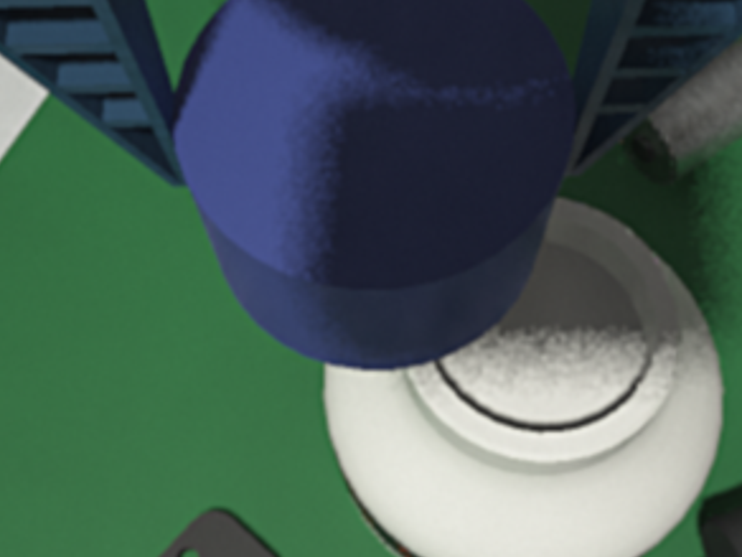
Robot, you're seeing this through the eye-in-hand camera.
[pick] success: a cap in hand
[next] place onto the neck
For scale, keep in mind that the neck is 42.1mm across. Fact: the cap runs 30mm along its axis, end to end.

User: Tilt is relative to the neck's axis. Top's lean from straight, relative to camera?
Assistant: 2° toward the camera.
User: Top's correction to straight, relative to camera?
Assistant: 2° away from the camera.
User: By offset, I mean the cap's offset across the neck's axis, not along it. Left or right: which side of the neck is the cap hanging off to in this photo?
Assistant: left
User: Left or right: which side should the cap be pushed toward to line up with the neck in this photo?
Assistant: right
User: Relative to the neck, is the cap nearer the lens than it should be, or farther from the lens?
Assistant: Farther
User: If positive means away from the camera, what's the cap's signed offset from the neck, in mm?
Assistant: +9.6 mm
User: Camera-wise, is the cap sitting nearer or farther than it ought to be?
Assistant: farther
